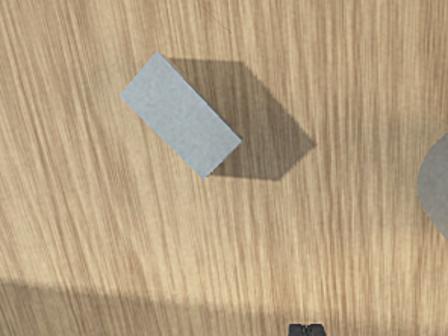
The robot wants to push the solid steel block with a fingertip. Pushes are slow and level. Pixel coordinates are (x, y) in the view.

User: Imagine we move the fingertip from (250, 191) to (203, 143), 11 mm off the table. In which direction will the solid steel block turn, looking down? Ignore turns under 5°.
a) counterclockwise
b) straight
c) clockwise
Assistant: b
